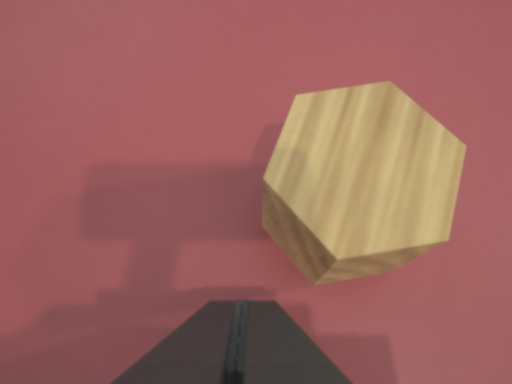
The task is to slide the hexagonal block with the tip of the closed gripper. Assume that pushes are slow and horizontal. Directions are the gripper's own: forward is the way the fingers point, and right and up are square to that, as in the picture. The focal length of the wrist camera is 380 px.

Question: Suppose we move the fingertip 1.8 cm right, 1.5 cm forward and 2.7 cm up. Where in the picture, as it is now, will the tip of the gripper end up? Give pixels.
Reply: (301, 218)

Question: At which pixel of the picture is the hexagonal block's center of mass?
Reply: (348, 192)

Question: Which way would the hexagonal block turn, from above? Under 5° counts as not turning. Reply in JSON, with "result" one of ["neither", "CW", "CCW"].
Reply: {"result": "CW"}
